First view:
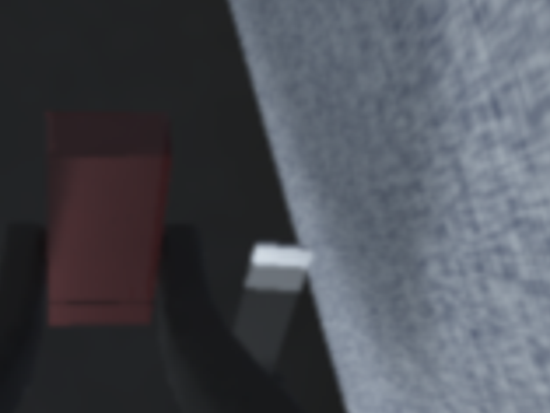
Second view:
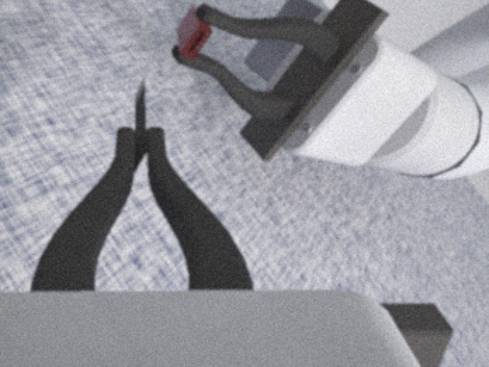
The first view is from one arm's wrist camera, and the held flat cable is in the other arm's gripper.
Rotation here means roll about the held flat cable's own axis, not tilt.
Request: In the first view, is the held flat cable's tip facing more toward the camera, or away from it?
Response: toward

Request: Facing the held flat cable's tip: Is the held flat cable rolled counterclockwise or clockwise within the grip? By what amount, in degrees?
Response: 26.6° counterclockwise
